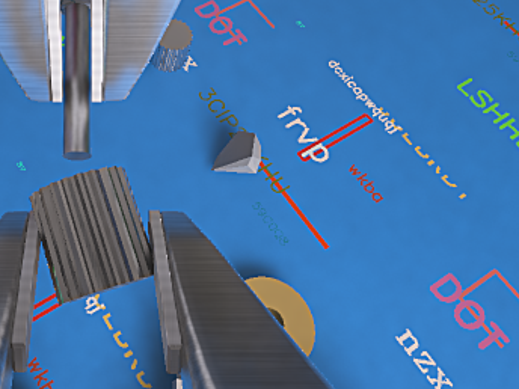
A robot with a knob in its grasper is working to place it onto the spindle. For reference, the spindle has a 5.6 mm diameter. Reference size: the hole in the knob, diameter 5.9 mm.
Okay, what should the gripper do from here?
Swing the knob's back end 17 degrees to the left and 5 degrees toward the viewer, pivoting on its leading end. Then guide it straight on.
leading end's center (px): (77,183)
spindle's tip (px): (77,156)
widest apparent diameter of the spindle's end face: 29 px
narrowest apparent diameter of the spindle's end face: 9 px
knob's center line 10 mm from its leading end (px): (92,235)
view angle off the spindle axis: 72 degrees
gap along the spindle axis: 5.5 mm
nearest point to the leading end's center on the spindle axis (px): (77,183)
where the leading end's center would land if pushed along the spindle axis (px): (77,156)
